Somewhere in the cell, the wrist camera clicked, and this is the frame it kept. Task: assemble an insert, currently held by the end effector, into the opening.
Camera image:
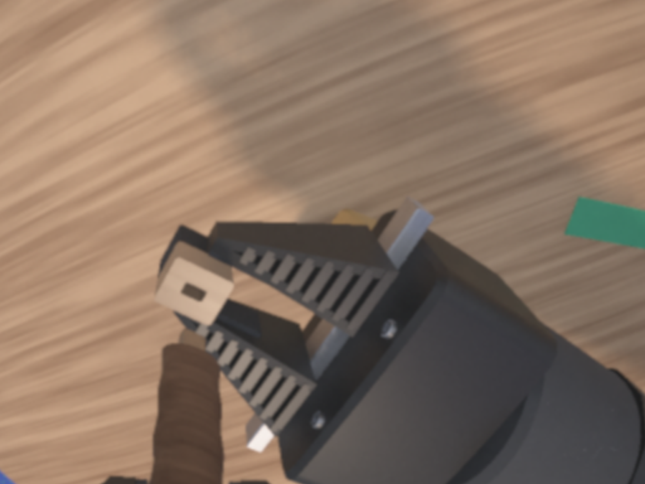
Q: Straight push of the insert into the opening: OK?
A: Yes. It's lined up and straight, so push it straight in.
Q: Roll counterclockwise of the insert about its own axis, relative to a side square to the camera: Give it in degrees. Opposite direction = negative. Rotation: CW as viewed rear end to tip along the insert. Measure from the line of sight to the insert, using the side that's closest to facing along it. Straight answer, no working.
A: -26.0
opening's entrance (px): (193,292)
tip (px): (192,337)
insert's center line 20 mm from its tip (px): (190,390)
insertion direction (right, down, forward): [0.01, -0.48, 0.88]
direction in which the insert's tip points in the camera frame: [0.01, -0.48, 0.88]
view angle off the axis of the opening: 27.0°
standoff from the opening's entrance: 22.2 mm
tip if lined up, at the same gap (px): (192,337)
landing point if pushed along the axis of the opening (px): (193,292)
